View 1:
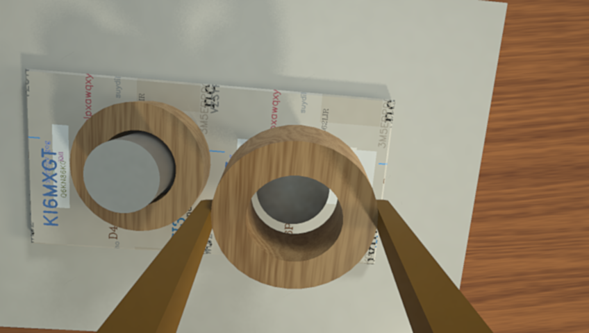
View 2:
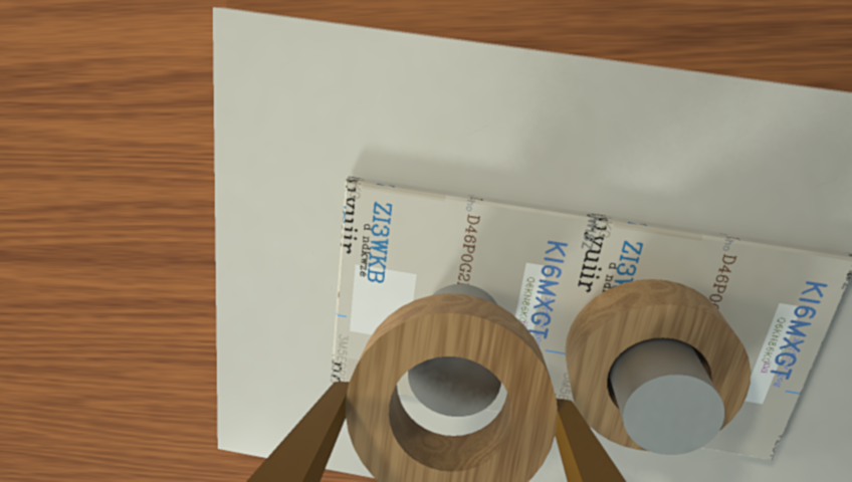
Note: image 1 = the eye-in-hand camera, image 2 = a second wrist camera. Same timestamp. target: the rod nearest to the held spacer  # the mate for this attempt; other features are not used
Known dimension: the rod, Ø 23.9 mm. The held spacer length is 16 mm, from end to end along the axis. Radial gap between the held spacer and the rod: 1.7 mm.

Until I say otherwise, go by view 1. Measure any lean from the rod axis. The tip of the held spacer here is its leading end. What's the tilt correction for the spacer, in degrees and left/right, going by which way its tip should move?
2° left

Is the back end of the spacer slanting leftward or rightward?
It slants leftward.

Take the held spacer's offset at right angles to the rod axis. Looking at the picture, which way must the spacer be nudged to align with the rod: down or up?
Up

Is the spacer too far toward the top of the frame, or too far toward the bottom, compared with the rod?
Too far toward the bottom

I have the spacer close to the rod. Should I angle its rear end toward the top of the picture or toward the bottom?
Top

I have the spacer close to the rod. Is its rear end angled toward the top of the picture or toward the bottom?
Bottom
